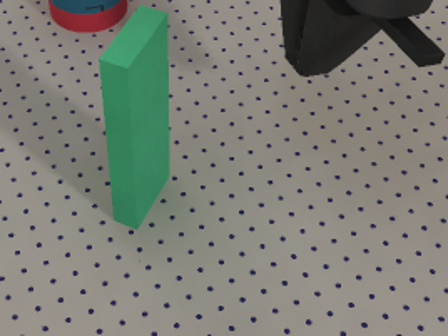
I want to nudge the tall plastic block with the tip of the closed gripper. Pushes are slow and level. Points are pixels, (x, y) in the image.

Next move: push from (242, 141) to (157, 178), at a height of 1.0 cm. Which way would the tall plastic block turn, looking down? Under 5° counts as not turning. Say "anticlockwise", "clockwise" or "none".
anticlockwise
